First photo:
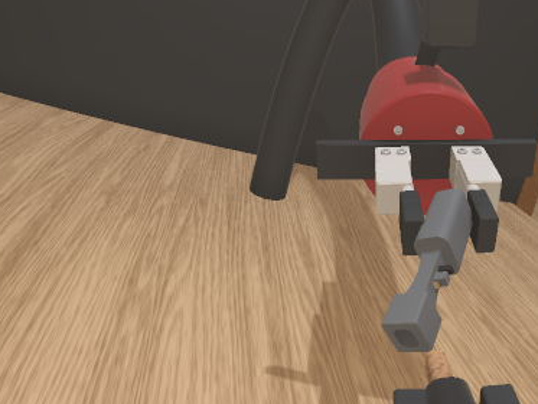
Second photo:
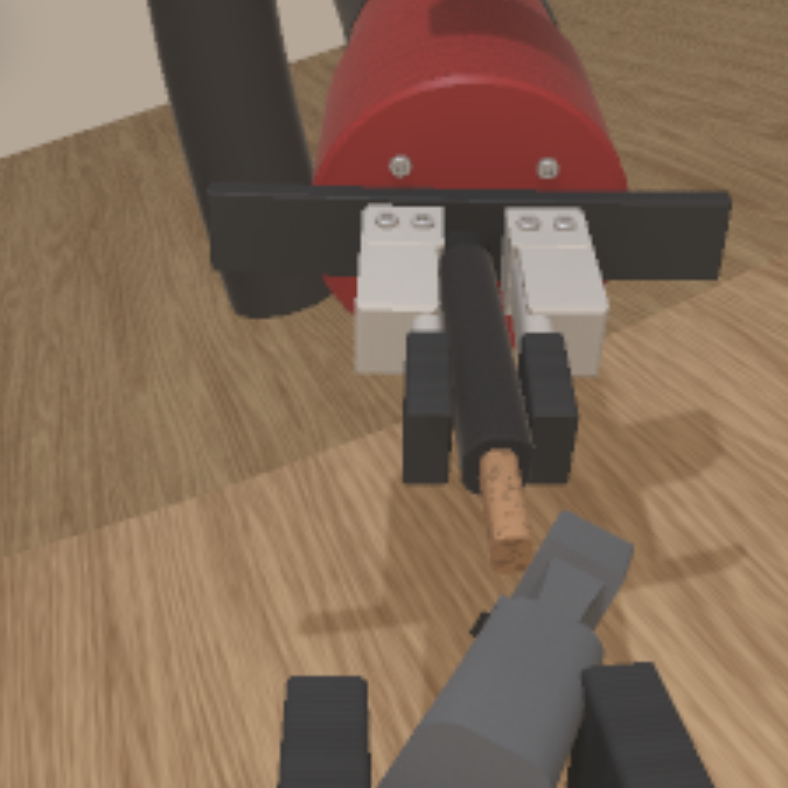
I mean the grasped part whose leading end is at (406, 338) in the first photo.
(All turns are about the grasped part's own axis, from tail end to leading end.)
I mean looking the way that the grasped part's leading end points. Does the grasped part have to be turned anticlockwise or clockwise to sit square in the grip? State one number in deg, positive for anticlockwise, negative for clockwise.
+26
